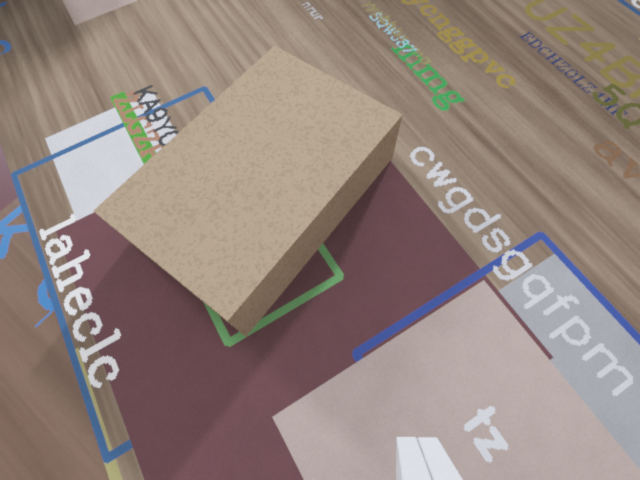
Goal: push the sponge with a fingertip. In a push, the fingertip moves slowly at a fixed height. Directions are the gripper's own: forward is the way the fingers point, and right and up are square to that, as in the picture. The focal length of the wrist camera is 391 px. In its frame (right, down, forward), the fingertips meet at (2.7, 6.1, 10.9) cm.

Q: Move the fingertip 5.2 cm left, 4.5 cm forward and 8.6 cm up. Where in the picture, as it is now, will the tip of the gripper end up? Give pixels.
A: (259, 167)

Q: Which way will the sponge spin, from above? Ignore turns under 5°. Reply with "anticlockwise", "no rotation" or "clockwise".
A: no rotation

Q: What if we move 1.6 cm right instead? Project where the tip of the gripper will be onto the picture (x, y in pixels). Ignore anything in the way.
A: (476, 458)

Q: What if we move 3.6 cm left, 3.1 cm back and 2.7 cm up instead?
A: (268, 418)
